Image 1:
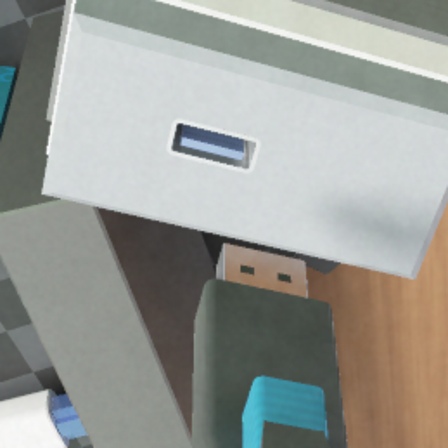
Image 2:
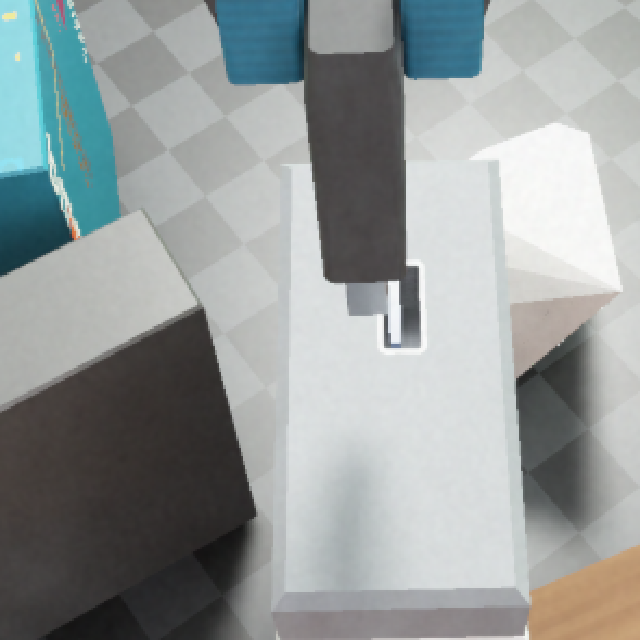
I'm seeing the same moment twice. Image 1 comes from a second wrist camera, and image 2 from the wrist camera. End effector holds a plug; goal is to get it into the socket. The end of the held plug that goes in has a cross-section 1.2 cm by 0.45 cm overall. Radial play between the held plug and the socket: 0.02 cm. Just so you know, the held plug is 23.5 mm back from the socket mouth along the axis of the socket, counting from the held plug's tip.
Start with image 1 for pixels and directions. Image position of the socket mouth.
(213, 146)
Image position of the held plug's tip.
(260, 264)
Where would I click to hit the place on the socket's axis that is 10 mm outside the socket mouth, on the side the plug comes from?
(213, 179)
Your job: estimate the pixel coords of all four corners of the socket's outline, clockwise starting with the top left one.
(177, 121), (257, 142), (249, 169), (170, 150)
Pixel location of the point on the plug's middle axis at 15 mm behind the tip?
(263, 327)
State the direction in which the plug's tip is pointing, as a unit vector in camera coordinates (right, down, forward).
[-0.10, -0.68, 0.73]
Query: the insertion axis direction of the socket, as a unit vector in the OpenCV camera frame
[-0.10, -0.68, 0.73]
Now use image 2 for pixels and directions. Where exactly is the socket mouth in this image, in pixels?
(401, 306)
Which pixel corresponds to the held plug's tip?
(367, 269)
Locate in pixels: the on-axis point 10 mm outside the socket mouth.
(400, 268)
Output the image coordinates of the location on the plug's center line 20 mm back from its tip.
(361, 172)
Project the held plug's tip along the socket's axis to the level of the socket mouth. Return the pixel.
(372, 361)
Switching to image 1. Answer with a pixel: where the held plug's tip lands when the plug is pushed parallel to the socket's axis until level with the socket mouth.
(256, 179)
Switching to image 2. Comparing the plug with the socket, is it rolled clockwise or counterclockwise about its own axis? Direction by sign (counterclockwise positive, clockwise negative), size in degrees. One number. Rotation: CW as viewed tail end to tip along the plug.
+0.5
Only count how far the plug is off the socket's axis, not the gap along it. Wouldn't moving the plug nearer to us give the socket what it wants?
No
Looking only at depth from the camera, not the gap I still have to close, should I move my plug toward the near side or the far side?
Toward the far side.
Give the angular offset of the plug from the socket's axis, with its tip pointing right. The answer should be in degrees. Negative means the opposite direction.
0.0
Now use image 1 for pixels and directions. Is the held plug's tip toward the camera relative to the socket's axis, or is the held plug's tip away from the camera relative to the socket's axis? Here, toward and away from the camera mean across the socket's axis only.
away
